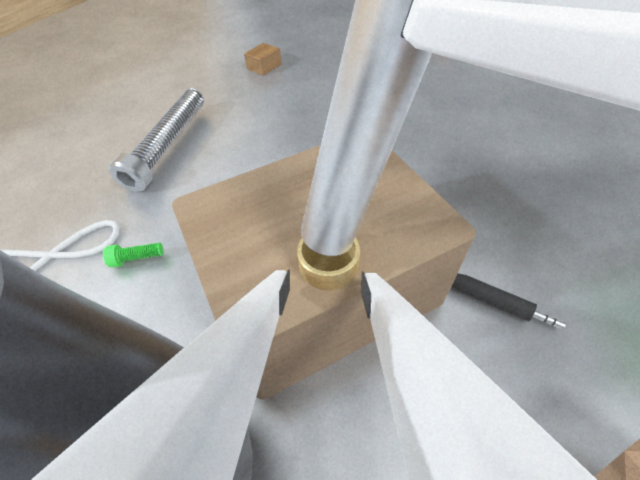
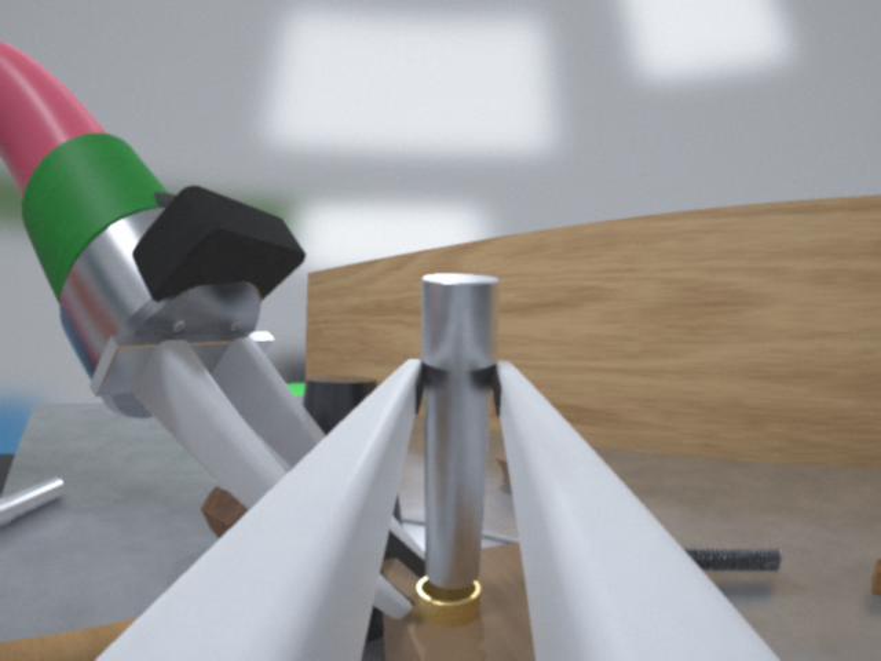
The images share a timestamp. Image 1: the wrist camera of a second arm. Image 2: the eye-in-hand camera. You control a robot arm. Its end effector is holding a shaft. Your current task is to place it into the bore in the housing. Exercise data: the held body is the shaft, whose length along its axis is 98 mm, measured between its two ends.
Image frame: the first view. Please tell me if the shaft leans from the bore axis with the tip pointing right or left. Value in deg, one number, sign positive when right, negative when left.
-13
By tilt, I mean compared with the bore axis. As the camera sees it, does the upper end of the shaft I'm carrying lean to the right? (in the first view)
Yes
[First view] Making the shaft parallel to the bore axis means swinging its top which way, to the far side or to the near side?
Near side
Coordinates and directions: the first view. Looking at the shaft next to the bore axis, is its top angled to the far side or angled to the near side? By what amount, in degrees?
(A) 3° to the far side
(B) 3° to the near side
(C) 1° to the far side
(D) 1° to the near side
A
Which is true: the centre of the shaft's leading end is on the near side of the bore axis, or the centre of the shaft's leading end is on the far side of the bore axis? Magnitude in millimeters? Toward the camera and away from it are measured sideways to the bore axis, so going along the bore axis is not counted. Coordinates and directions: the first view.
Far side, 1.1 mm
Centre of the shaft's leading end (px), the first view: (327, 234)
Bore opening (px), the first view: (328, 248)
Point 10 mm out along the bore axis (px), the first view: (328, 230)
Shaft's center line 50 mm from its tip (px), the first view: (371, 98)
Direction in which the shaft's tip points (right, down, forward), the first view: [-0.18, 0.64, 0.75]
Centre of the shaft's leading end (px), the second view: (452, 570)
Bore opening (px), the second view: (448, 587)
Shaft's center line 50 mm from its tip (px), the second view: (456, 443)
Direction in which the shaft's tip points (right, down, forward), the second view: [-0.01, 0.98, 0.20]
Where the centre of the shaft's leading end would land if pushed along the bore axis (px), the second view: (451, 587)
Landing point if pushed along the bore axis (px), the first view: (327, 246)
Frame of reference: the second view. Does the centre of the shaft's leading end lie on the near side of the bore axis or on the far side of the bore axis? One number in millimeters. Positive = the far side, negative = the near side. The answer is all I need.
0.1
